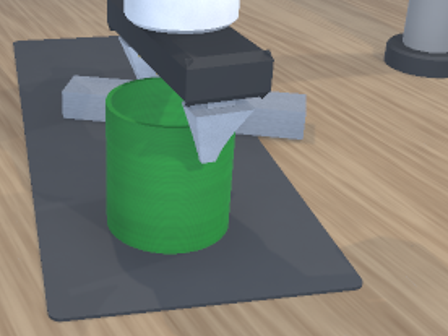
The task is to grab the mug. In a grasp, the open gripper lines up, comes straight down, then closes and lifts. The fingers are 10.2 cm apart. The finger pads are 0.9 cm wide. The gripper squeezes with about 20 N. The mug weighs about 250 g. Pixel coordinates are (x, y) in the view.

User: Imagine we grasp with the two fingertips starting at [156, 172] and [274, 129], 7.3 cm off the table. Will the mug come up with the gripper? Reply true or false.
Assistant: false
